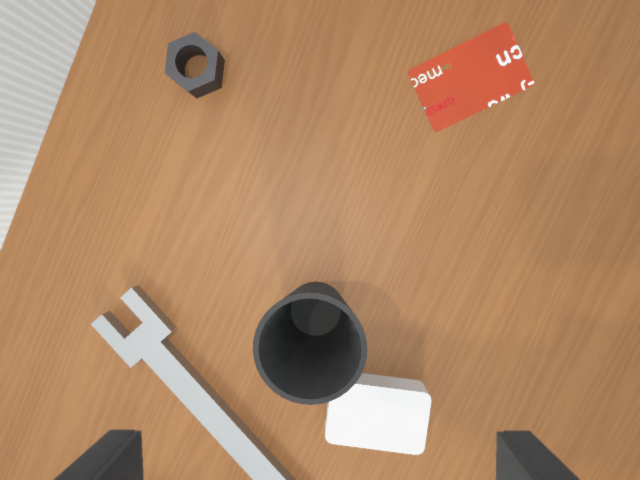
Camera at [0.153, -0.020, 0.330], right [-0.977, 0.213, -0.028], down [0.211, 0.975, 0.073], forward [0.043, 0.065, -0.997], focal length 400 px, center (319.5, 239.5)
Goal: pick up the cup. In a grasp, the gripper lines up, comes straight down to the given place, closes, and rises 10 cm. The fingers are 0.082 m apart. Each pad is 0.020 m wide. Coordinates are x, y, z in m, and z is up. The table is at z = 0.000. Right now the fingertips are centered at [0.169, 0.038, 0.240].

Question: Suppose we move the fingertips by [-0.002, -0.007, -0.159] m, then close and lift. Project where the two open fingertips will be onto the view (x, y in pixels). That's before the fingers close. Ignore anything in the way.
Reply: [262, 296] and [393, 295]

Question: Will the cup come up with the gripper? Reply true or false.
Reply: false
